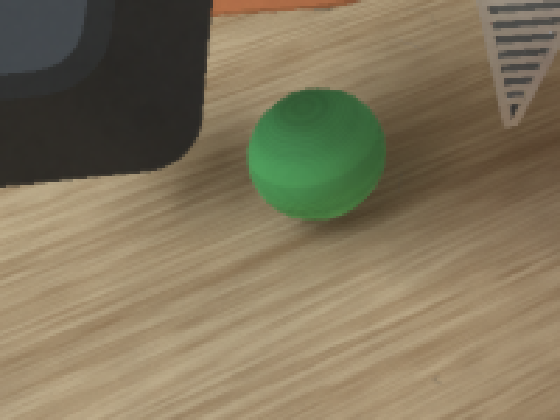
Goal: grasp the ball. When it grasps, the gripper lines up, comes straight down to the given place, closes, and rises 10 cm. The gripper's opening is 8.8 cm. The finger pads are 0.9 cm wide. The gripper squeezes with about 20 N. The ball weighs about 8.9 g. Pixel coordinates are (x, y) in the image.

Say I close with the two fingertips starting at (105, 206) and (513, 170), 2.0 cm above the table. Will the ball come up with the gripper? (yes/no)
no
